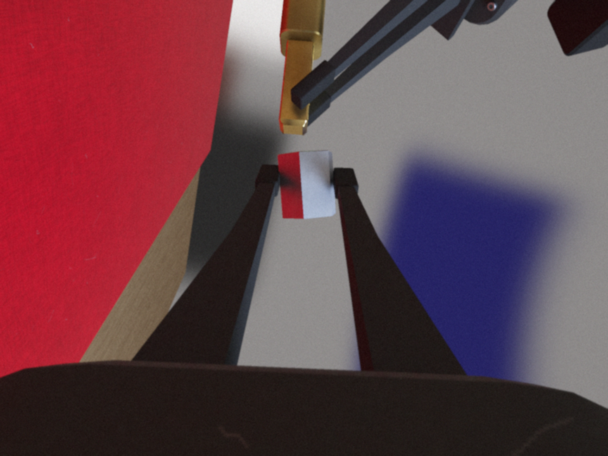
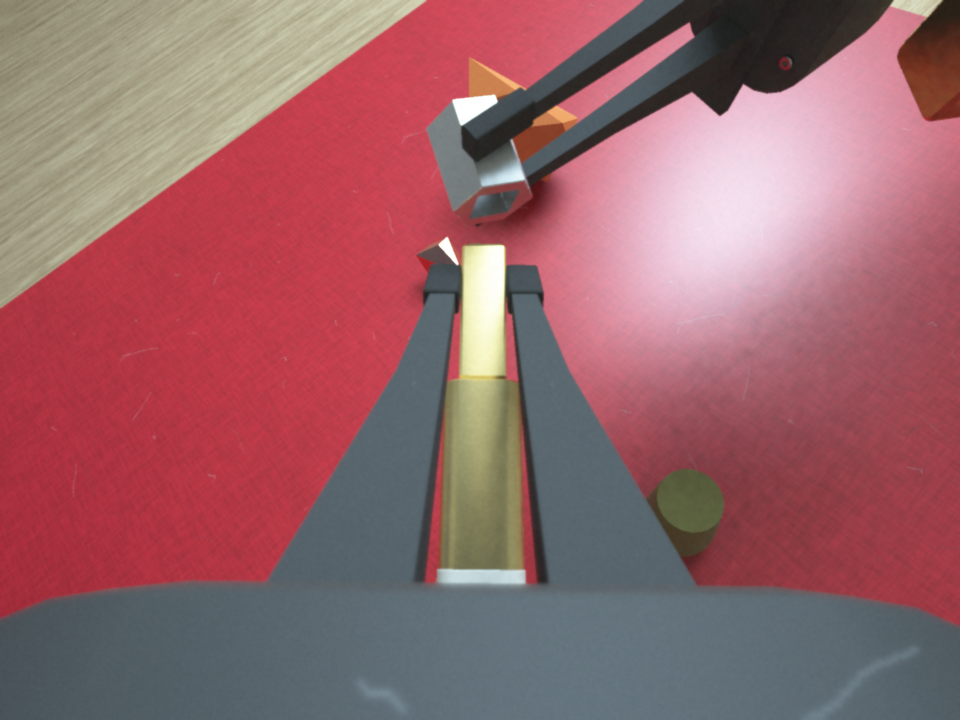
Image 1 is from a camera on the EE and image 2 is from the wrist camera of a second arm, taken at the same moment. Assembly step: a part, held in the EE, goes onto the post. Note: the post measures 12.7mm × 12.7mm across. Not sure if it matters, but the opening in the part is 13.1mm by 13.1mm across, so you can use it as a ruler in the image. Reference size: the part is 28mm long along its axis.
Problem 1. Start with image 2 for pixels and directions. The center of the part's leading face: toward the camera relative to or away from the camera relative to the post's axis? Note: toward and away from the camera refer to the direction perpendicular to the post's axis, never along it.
toward

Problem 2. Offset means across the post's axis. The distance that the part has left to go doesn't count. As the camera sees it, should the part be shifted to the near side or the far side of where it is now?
the far side

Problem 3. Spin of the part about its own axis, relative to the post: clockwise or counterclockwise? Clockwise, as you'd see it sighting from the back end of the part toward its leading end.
counterclockwise

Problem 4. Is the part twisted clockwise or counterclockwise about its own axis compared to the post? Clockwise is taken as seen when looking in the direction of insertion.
counterclockwise

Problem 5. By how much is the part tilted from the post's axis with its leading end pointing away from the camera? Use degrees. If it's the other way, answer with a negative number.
9

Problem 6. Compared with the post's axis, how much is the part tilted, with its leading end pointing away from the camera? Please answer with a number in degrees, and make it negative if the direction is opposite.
9

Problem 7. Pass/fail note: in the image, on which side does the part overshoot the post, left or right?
Right

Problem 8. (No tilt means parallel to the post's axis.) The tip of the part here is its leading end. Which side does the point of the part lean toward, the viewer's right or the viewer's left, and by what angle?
The viewer's right, 18°

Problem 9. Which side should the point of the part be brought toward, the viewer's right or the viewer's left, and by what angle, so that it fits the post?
The viewer's left, 18°

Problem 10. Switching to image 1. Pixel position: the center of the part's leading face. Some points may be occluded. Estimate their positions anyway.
[305, 153]

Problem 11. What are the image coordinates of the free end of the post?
[292, 130]

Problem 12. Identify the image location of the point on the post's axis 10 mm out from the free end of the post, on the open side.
[290, 150]

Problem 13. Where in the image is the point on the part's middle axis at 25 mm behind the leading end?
[309, 209]

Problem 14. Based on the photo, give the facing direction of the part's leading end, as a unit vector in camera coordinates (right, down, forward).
[-0.07, -0.99, -0.14]

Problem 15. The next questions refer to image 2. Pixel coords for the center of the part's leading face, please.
[493, 204]

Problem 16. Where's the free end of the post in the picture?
[483, 251]

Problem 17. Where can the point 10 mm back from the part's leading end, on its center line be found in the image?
[483, 174]

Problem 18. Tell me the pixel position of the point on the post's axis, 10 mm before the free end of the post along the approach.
[484, 223]

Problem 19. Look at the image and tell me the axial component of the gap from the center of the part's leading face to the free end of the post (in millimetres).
11.9 mm

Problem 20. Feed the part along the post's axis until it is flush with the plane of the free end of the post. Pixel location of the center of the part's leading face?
[493, 239]

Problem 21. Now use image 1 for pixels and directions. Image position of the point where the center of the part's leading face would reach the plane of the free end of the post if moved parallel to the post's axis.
[307, 128]

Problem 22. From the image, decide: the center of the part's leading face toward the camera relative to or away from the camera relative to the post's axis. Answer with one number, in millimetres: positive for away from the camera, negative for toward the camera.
-3.2

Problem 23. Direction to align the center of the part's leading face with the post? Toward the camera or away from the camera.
away
